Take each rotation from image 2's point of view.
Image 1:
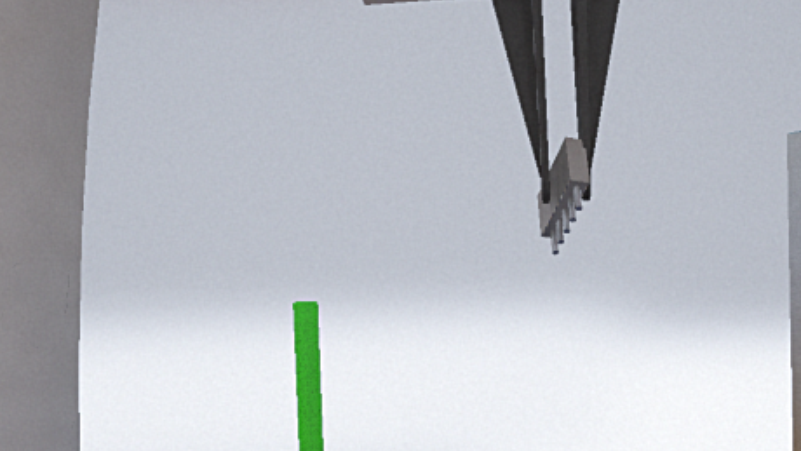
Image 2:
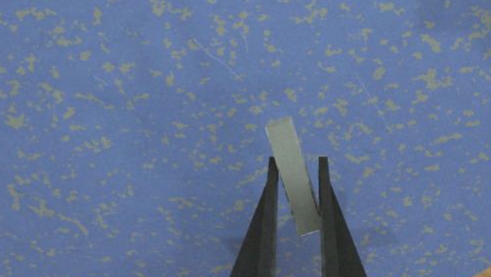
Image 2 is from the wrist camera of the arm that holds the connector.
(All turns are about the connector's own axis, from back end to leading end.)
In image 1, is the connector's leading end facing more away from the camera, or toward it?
Toward

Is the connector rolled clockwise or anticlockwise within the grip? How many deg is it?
17.5° anticlockwise
